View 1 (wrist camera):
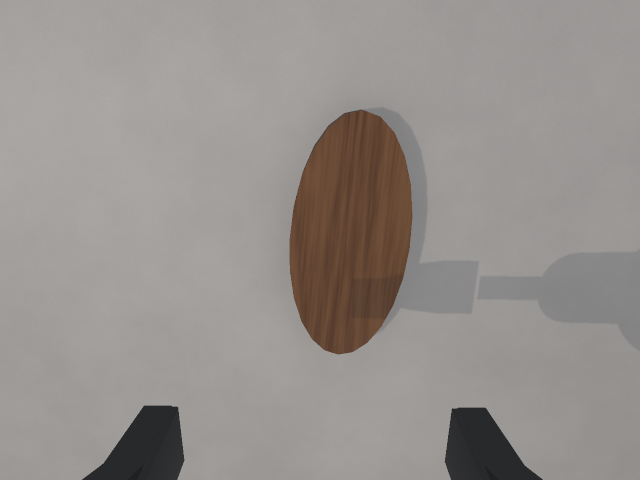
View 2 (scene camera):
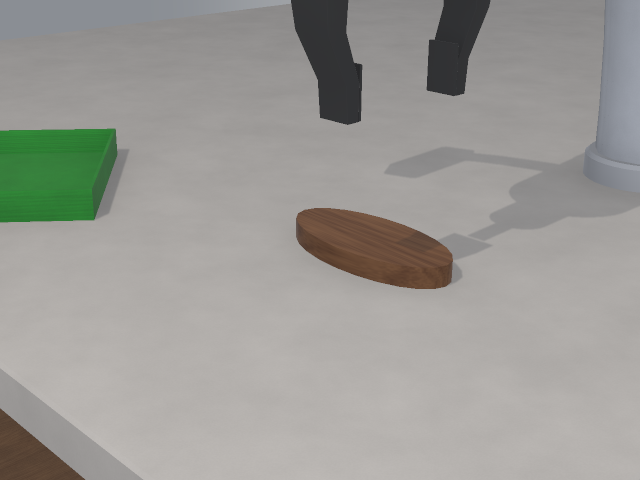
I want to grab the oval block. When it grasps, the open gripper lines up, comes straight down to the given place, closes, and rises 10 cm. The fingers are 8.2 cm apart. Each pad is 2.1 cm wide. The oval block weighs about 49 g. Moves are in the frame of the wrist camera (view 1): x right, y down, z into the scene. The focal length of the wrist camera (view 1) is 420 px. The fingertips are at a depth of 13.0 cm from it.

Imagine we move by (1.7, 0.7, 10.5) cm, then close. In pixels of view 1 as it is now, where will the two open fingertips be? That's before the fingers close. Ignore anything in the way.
(273, 358) and (420, 359)

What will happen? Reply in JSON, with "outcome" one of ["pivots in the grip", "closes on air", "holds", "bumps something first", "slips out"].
{"outcome": "slips out"}
